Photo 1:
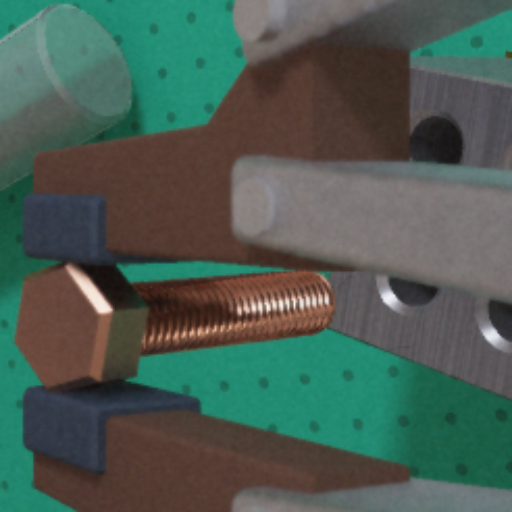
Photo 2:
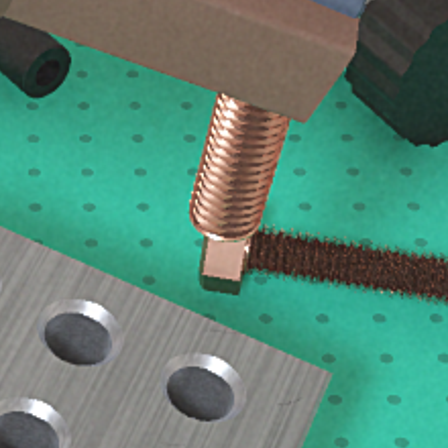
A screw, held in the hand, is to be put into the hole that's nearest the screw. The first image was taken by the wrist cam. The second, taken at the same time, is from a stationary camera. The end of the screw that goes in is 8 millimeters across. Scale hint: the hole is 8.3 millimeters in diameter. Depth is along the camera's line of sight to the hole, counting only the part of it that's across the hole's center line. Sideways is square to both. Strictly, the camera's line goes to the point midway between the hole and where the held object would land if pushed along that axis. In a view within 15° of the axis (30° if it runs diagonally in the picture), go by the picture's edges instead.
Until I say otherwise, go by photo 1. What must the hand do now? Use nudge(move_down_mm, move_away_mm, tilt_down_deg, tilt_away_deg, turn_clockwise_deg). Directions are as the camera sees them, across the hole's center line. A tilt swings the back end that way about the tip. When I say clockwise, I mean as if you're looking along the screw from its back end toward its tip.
nudge(-1.5, 5.2, 1, 6, 0)
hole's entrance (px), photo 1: (407, 277)
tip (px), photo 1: (309, 302)
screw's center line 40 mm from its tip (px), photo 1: (76, 325)
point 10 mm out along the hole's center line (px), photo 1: (359, 283)
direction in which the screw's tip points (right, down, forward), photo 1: [0.75, 0.00, 0.67]
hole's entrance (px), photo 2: (203, 387)
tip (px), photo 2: (223, 217)
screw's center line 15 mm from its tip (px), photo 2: (251, 115)
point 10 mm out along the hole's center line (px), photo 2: (228, 331)
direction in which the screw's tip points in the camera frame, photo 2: [-0.07, 0.57, 0.82]
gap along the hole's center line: 26.0 mm
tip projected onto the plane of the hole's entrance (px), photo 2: (159, 372)
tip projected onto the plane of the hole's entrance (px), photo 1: (442, 284)
